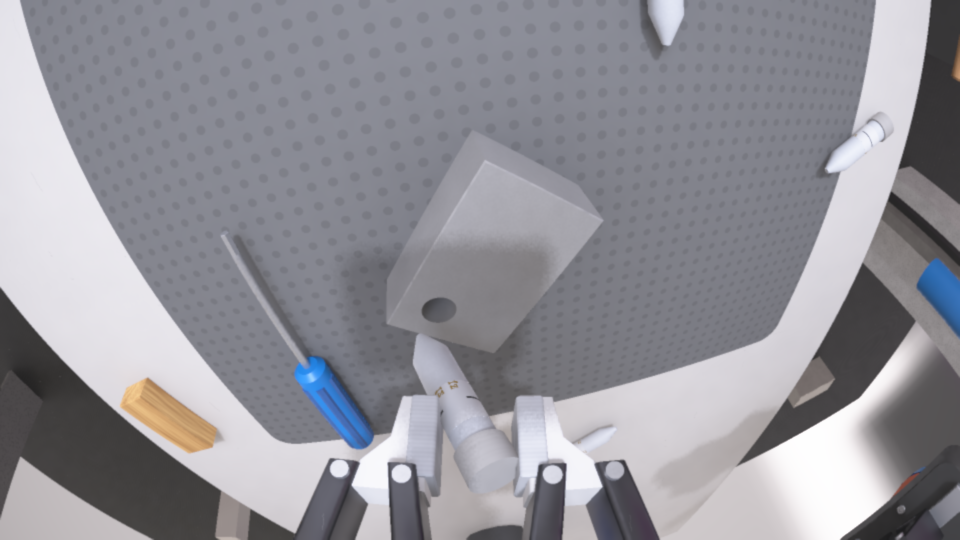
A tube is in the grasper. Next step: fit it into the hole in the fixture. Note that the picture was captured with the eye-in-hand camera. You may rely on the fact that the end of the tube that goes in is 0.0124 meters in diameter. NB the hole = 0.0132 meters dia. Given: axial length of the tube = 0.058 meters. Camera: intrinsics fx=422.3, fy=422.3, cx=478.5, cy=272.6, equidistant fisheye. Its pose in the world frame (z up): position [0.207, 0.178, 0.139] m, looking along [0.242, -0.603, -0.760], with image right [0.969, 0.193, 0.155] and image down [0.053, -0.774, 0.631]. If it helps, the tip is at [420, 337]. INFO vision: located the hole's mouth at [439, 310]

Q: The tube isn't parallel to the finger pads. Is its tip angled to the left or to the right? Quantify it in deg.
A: Left, 24.3 degrees
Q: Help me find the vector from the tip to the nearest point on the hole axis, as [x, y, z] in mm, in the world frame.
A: [8.1, -2.9, 0.0]
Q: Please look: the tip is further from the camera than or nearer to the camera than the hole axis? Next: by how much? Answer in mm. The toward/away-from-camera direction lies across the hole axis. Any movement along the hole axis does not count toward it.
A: Nearer, 4.4 mm
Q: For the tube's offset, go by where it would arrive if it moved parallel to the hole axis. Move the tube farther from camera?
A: Yes
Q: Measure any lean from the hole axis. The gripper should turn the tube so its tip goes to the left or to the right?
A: So the tip goes to the right.
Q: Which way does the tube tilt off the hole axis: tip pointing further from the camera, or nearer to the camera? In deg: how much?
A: Further, 7.3 degrees
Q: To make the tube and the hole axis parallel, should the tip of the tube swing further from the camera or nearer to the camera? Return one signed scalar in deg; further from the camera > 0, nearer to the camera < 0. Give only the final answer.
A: -7.3
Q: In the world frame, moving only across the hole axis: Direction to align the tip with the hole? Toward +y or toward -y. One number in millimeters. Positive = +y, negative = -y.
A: -2.9
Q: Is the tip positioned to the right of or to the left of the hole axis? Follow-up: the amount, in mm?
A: Left, 7.4 mm
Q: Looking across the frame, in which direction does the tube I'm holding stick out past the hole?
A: To the left.
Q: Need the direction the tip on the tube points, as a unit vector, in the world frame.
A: [-0.24, -0.17, -0.96]
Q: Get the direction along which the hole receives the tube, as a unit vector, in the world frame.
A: [0.00, 0.00, -1.00]
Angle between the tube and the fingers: 27.4 degrees
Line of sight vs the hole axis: 44.6 degrees
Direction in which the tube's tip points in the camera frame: [-0.41, -0.49, 0.77]
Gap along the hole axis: 16.3 mm
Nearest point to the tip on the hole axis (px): [443, 343]
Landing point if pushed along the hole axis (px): [418, 303]
